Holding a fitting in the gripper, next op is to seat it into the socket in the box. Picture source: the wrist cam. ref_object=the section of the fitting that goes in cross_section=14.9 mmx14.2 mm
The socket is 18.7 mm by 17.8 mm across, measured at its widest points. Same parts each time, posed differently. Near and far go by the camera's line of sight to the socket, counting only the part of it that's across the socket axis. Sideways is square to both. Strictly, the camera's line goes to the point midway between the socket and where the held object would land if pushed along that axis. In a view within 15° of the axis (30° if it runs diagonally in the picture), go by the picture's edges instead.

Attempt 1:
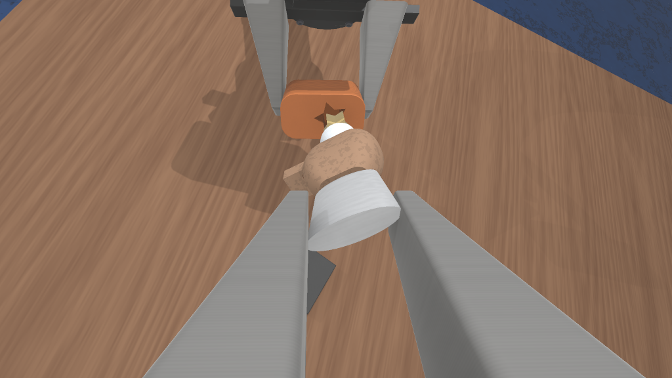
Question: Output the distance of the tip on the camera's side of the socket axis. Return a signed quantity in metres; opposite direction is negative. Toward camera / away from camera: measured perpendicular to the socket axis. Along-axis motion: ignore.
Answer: -0.0014
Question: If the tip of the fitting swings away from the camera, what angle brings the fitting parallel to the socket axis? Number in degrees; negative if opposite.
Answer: 0
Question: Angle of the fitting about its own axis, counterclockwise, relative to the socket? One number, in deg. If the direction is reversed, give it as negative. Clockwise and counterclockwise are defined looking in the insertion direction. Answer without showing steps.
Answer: 29
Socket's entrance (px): (331, 118)
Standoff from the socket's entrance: 0.0039 m

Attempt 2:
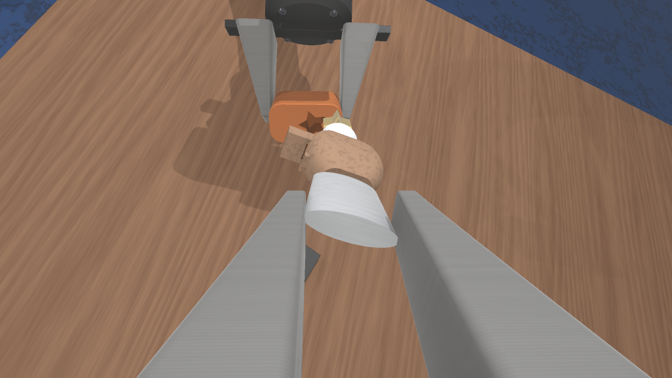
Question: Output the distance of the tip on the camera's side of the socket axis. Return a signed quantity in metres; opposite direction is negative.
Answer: 0.0112
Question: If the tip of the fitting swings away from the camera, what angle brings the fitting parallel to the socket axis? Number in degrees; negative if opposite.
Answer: 0
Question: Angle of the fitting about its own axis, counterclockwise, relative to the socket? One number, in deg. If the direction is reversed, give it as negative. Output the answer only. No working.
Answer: -21
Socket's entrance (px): (313, 124)
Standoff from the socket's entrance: 0.0274 m

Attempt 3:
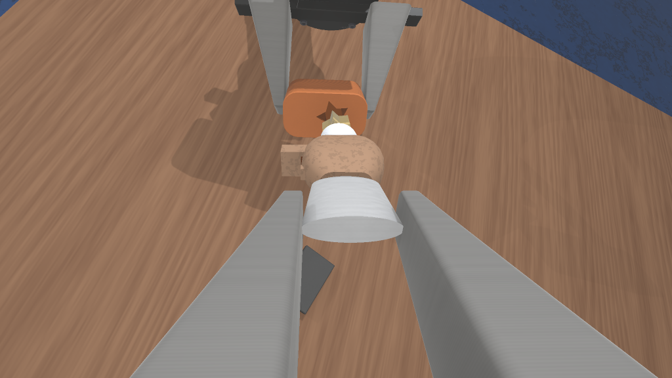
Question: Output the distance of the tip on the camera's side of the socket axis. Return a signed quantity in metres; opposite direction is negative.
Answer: -0.0016
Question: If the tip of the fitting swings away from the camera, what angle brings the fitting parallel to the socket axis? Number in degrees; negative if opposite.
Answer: 0
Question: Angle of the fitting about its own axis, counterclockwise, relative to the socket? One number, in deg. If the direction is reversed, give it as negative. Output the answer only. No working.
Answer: 1
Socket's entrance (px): (333, 117)
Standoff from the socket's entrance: 0.0046 m

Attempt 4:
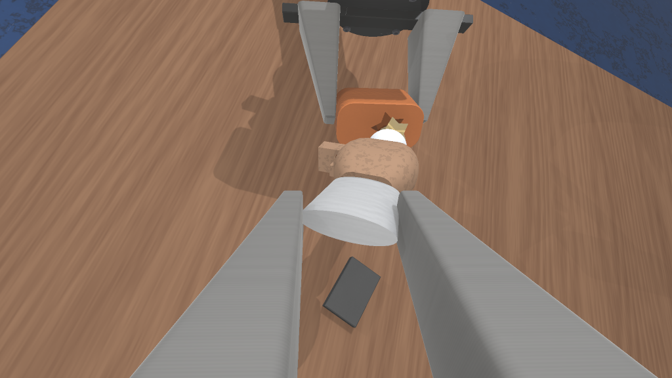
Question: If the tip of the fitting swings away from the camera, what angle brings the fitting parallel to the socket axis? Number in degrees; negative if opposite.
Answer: -14
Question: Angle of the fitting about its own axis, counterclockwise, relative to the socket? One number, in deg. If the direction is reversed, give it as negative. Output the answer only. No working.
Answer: 3
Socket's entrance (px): (388, 128)
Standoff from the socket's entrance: 0.0030 m

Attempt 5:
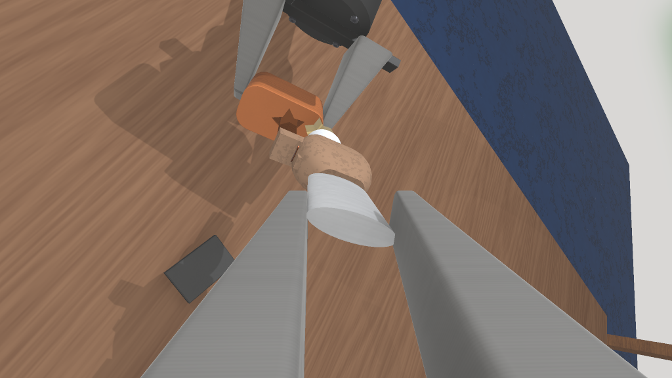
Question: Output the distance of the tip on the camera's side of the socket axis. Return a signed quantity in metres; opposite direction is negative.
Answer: -0.0001
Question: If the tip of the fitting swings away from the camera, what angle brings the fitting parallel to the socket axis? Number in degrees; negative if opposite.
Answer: -5
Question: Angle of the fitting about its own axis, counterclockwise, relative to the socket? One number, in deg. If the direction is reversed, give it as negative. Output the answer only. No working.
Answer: -1
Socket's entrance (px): (287, 124)
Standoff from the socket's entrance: 0.0031 m

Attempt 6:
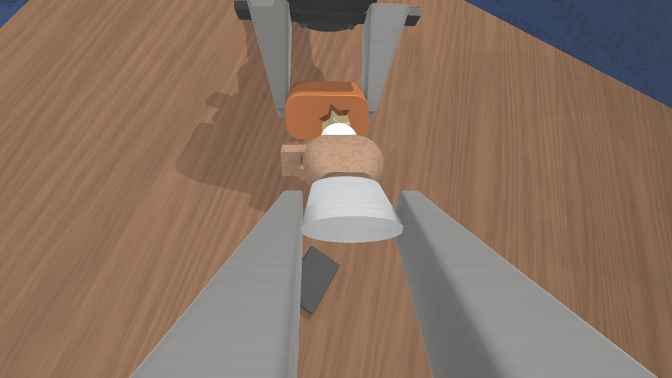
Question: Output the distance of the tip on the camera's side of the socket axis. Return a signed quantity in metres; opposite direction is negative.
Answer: 0.0000
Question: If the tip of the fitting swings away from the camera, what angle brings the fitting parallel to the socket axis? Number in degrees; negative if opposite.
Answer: 0
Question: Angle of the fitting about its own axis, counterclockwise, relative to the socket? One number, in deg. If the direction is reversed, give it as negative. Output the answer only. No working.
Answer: 0
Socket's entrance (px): (335, 119)
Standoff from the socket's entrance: 0.0055 m

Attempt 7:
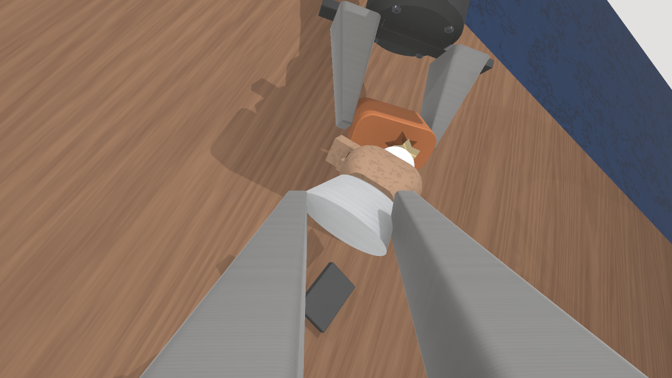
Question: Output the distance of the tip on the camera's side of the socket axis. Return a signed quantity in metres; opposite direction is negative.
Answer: -0.0016
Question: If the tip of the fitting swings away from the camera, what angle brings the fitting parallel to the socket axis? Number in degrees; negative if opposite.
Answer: -24
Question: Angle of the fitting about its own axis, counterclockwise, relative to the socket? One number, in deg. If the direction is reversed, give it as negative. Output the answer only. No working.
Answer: -5
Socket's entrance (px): (400, 146)
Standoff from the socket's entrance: 0.0049 m

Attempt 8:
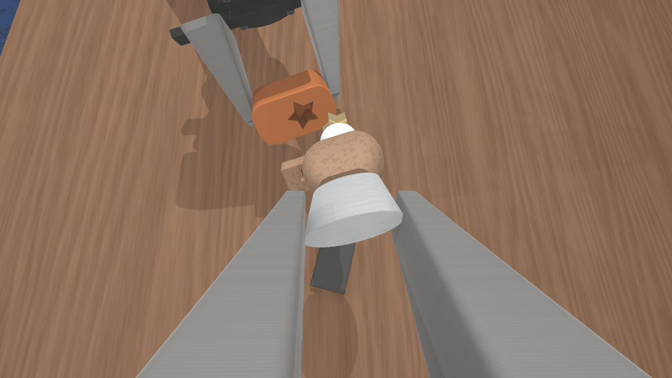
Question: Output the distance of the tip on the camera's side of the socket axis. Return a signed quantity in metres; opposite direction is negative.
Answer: -0.0065
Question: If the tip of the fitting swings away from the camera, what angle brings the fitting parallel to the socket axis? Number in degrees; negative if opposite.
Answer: -7
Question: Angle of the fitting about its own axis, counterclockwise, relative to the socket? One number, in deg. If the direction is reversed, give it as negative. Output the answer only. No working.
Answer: 2
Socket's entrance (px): (303, 114)
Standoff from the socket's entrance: 0.0120 m
